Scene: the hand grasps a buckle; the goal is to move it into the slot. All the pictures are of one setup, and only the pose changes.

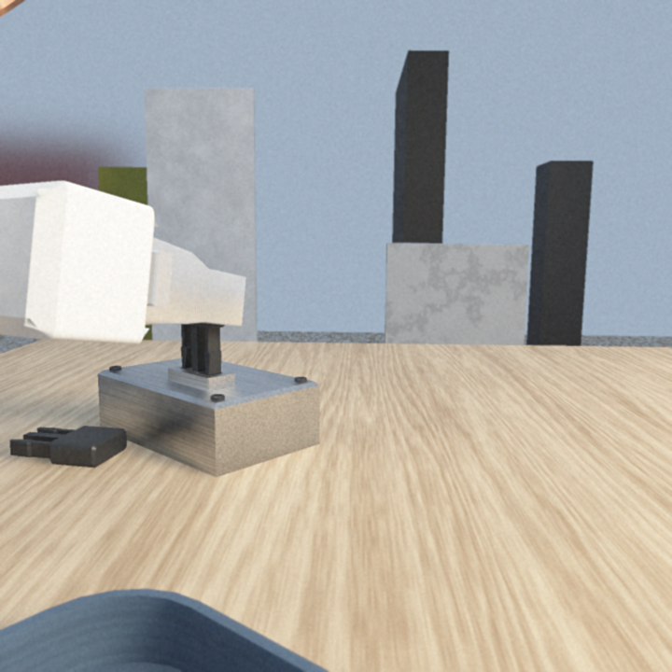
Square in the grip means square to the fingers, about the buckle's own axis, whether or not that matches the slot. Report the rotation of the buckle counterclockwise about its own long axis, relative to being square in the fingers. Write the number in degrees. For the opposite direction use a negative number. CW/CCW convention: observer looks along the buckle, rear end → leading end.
-11
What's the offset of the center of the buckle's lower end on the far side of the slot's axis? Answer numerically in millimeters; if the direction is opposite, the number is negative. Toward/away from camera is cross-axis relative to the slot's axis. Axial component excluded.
-0.3
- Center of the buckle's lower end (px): [201, 370]

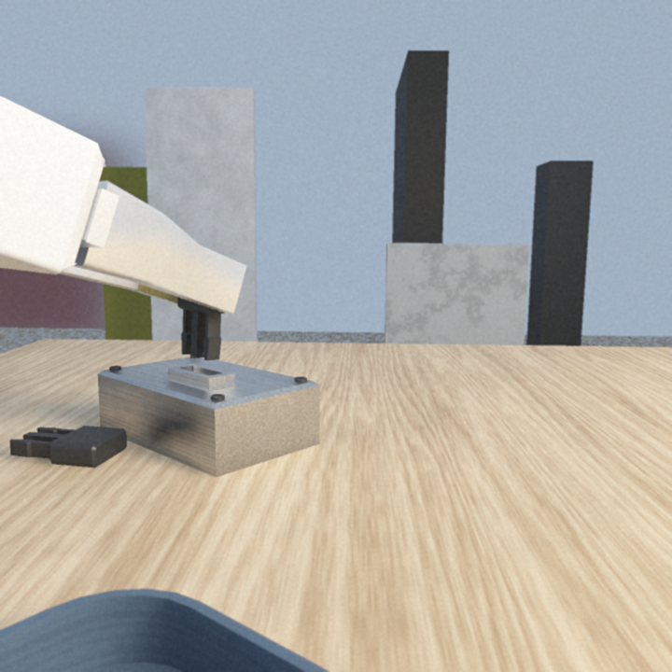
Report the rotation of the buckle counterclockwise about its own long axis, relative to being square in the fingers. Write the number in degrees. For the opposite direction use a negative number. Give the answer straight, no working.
0
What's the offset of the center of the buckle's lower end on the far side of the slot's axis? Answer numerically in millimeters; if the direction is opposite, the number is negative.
-2.0
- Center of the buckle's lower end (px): [200, 356]

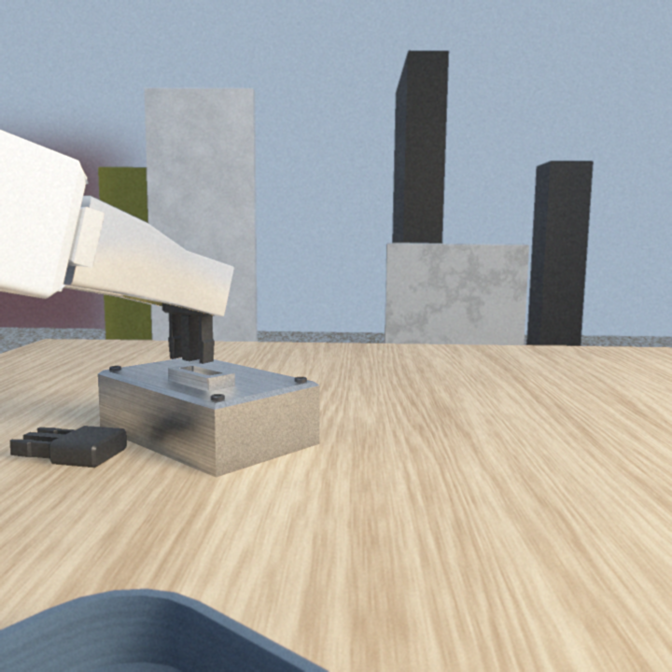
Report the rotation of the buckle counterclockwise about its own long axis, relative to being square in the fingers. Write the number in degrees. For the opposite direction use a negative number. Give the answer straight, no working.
10
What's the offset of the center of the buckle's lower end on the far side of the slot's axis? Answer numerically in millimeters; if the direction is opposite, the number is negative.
-3.5
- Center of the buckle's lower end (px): [191, 360]

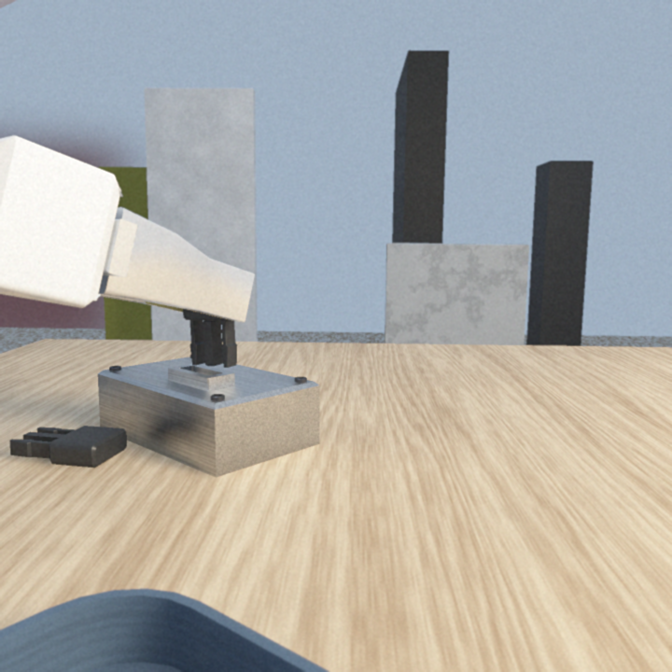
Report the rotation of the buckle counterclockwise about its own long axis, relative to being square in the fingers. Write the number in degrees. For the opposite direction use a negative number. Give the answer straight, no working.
13
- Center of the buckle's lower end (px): [214, 365]

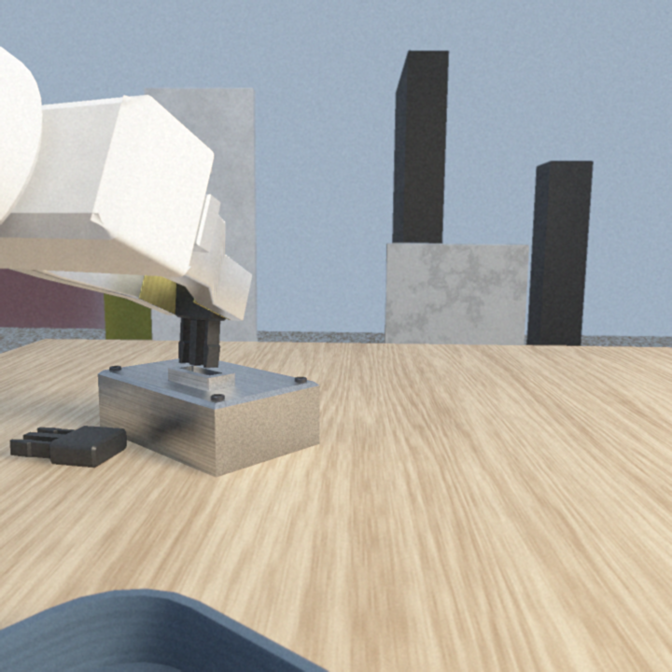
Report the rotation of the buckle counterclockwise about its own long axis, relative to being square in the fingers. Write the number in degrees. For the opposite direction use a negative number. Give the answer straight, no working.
-16
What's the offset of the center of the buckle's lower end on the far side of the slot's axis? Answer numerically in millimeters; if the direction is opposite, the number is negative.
-2.3
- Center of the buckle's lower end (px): [198, 365]

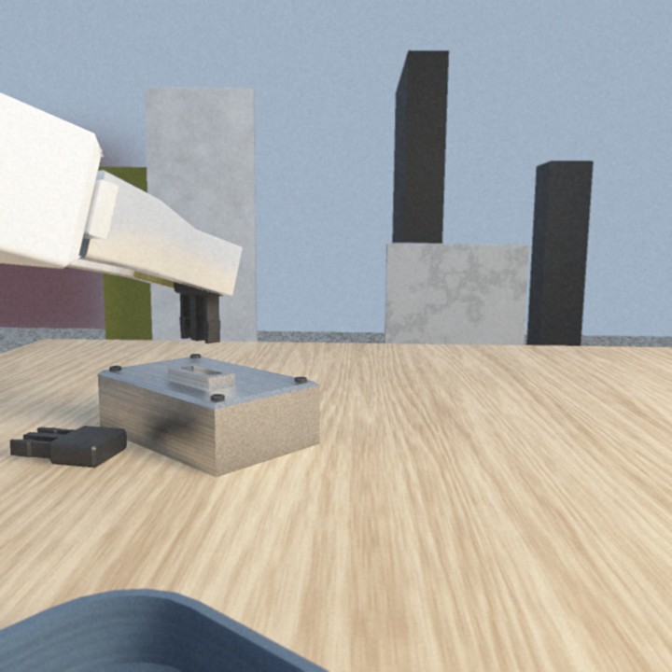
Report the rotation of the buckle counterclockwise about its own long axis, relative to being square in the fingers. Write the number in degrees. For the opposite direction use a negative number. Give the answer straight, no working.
0
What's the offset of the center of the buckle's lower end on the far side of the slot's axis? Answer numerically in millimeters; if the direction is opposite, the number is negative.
0.0
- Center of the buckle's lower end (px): [200, 340]

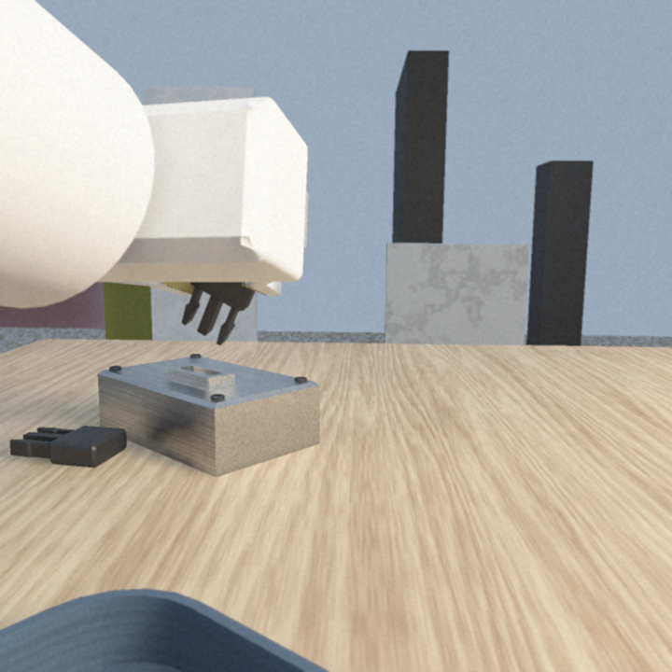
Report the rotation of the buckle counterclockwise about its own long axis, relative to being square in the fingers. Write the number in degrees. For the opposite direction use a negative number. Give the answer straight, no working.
-5
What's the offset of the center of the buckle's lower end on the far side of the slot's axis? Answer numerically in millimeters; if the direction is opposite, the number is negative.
1.0
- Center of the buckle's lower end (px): [204, 331]

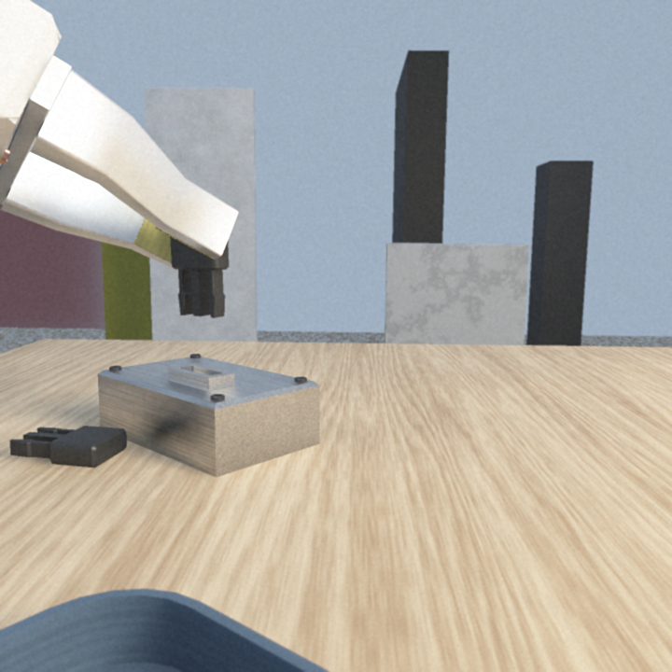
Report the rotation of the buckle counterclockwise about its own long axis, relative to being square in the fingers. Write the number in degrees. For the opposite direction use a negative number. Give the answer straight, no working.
23
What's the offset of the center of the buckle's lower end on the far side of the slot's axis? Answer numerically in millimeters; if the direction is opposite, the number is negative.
-1.6
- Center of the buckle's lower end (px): [202, 315]
